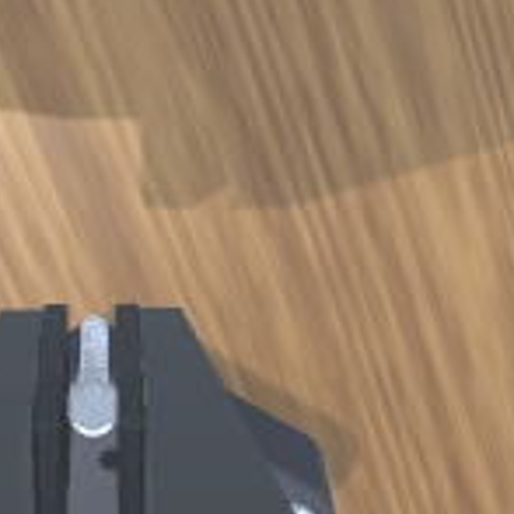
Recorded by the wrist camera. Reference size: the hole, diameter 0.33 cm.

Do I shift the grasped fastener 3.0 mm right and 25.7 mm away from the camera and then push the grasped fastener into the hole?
Not yet. Tilt the grasped fastener's rear end 3° away from the camera, pivoting on its tip. Then make that move, and guide it straight in.
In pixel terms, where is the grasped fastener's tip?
(94, 327)
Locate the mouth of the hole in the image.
(111, 460)
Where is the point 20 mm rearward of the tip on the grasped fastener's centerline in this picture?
(92, 408)
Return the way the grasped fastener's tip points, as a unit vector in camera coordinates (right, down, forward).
[0.00, -0.42, 0.91]
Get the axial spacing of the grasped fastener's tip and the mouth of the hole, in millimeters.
14.2 mm
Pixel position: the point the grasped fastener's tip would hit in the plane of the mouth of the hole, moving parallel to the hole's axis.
(98, 275)
